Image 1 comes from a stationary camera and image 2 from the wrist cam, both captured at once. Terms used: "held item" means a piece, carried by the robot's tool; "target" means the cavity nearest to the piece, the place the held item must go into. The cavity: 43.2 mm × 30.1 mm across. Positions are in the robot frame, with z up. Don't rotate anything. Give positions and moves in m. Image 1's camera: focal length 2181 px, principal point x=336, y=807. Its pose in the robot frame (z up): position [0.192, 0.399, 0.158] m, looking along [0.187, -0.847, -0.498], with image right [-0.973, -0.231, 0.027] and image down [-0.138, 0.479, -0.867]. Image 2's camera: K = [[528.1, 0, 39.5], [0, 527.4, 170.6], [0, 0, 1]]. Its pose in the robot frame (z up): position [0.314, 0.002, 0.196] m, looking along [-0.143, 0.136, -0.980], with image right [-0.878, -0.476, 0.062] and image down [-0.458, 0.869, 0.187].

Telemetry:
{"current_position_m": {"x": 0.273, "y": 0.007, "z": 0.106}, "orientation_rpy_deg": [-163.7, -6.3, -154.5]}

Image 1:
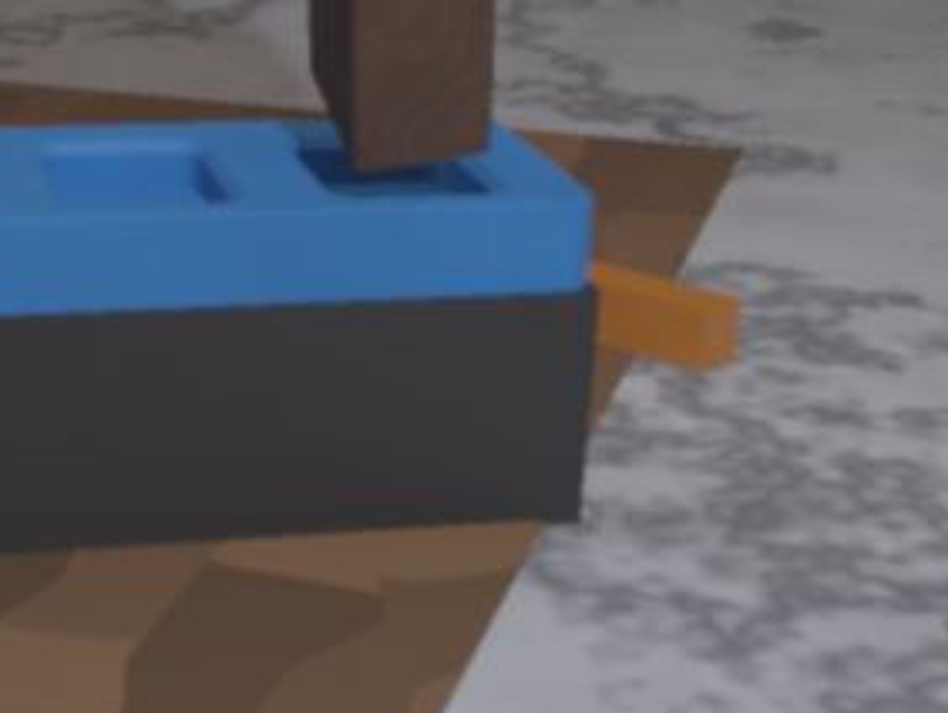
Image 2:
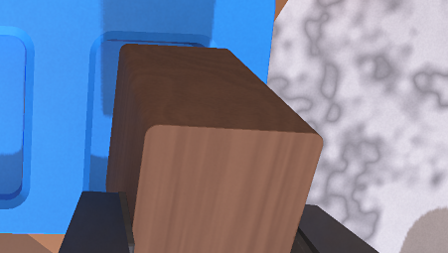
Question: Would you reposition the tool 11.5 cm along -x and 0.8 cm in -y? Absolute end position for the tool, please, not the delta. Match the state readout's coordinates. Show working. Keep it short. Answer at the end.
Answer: Now at {"x": 0.273, "y": 0.007, "z": 0.106}
Move by {"x": -0.115, "y": -0.008, "z": 0.000}
x: 0.273 - 0.115 = 0.158
y: 0.007 - 0.008 = -0.001
z: 0.106 + 0.000 = 0.106
So: {"x": 0.158, "y": -0.001, "z": 0.106}

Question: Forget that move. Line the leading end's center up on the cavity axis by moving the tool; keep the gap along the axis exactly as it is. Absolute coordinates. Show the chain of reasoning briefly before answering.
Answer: Now at {"x": 0.273, "y": 0.007, "z": 0.106}
Move by {"x": 0.000, "y": 0.001, "z": 0.000}
x: 0.273 + 0.000 = 0.273
y: 0.007 + 0.001 = 0.008
z: 0.106 + 0.000 = 0.106
So: {"x": 0.273, "y": 0.008, "z": 0.106}
